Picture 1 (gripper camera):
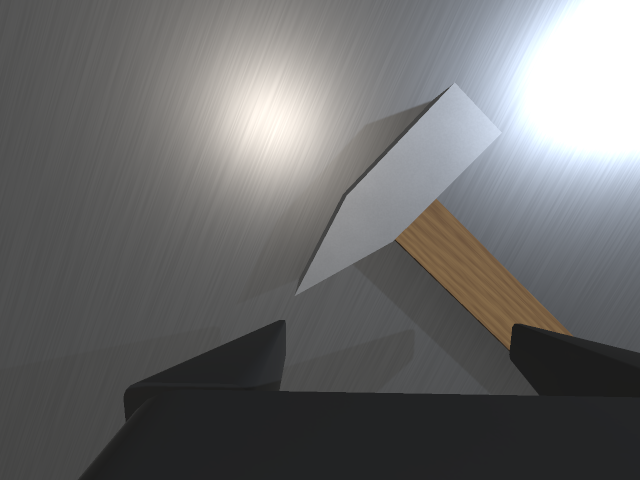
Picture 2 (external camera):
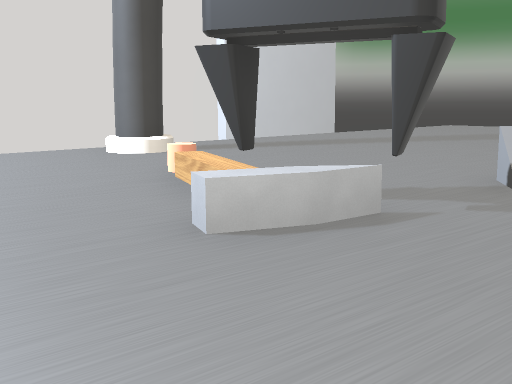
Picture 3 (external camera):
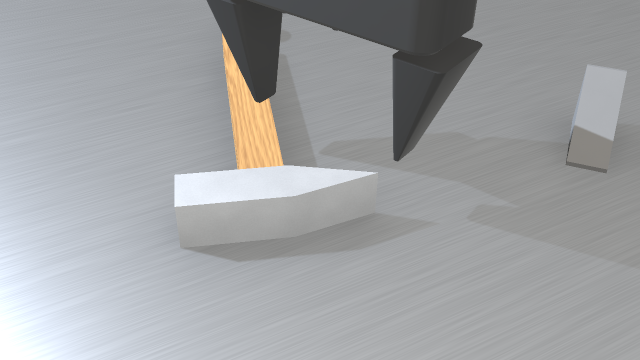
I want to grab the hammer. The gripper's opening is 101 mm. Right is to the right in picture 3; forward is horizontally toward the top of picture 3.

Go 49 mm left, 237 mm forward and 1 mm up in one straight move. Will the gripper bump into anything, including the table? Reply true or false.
false
